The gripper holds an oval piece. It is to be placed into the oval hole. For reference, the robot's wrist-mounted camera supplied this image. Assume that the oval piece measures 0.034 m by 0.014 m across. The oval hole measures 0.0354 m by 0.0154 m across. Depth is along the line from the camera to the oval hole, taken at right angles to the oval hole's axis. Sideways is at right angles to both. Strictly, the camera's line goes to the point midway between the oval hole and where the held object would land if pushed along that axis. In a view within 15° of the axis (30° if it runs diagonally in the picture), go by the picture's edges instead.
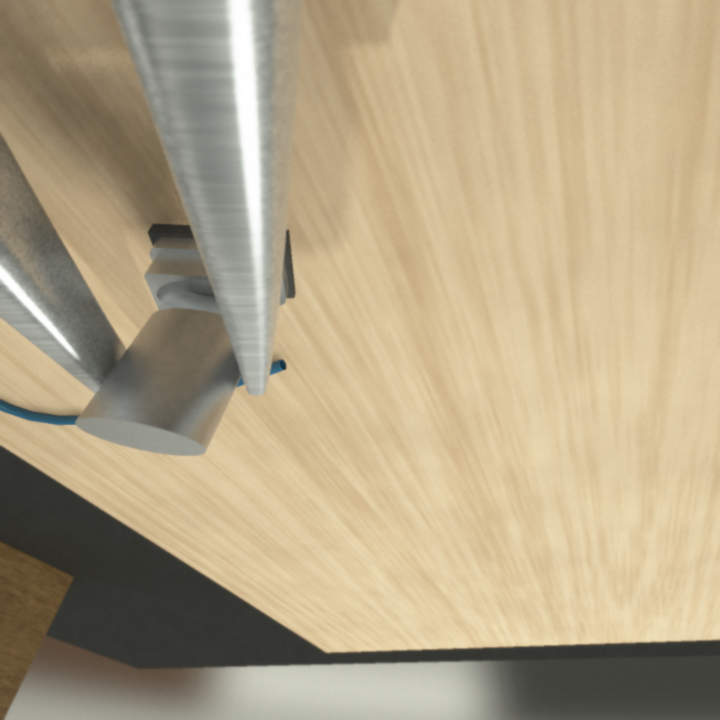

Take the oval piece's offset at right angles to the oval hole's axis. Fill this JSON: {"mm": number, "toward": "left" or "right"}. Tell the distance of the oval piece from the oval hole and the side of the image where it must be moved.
{"mm": 1, "toward": "left"}
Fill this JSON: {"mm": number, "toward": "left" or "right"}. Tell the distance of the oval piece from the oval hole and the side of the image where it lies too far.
{"mm": 1, "toward": "right"}
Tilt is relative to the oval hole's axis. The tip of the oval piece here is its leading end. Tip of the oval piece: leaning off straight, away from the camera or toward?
Toward
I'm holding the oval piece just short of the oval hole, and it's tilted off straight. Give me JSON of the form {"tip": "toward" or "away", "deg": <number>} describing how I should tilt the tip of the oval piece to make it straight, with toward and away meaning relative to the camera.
{"tip": "away", "deg": 4}
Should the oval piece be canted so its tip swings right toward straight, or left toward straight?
Left
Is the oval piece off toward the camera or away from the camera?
toward the camera
